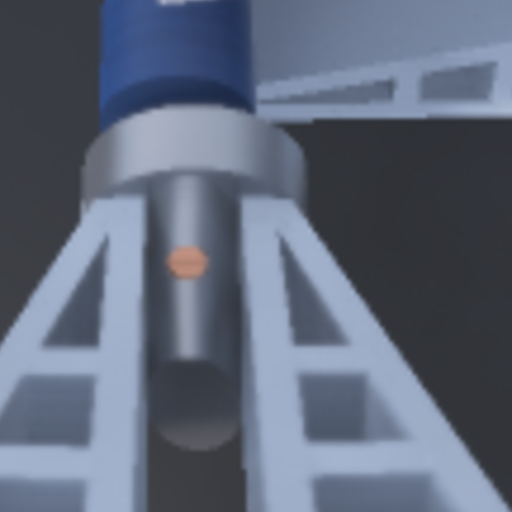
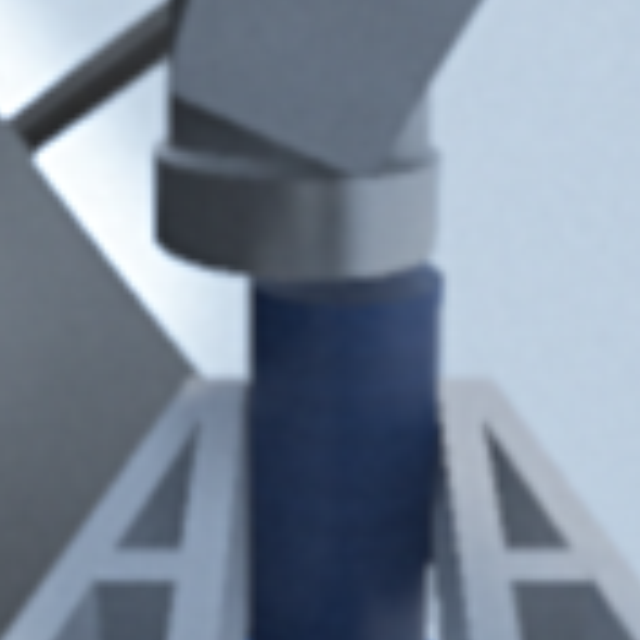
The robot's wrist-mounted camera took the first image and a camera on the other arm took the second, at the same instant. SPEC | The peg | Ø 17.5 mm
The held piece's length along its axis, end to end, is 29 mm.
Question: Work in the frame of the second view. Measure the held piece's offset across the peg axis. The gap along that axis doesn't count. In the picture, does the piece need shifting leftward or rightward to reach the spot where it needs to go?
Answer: It needs shifting rightward.
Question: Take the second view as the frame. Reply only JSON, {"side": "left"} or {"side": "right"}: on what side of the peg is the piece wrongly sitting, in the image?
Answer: {"side": "left"}
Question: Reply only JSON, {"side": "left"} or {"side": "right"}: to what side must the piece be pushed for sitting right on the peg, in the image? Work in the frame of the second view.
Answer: {"side": "right"}
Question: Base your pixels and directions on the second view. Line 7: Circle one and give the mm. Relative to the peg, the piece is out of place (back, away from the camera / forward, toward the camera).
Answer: Forward, toward the camera, 1.6 mm
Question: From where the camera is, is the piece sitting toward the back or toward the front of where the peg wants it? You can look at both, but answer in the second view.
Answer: front
